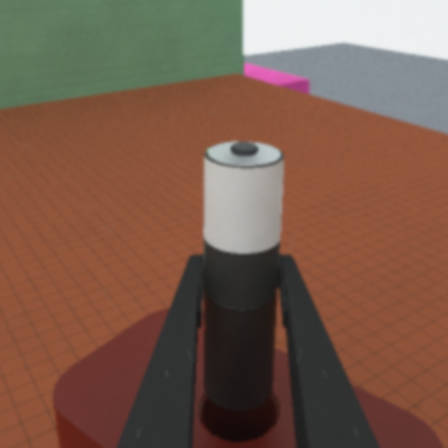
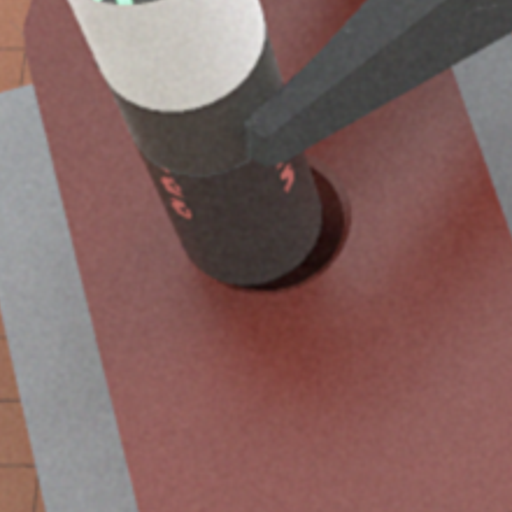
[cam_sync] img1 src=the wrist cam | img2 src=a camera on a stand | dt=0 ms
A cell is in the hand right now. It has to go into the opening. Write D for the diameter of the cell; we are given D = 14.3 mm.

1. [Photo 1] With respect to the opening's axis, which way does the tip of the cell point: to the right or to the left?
left
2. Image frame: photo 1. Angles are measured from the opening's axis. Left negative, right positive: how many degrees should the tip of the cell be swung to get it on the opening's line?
2°
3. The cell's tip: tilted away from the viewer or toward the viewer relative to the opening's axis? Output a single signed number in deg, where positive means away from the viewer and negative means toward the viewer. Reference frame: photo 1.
-1
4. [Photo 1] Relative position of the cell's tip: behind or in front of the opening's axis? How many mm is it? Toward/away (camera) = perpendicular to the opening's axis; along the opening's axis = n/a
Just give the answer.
behind, 2 mm
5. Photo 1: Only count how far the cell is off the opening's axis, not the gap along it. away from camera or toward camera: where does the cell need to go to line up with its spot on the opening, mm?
toward camera, 2 mm
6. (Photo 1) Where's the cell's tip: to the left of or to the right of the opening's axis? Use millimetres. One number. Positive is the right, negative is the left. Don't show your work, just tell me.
0
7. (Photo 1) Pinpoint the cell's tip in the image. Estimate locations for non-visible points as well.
[238, 385]
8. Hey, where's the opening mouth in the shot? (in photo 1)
[238, 408]
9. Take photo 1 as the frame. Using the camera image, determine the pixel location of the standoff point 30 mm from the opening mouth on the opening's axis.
[237, 277]
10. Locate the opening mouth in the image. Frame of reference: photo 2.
[268, 219]
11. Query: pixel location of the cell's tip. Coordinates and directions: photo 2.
[250, 221]
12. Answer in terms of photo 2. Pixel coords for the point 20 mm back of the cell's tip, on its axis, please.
[211, 119]
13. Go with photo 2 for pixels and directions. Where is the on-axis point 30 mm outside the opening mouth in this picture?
[224, 62]
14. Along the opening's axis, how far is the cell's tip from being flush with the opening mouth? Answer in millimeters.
3 mm
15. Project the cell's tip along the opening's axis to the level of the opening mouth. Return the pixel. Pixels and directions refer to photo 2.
[255, 236]
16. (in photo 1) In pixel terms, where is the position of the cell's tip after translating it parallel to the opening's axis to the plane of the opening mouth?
[238, 399]
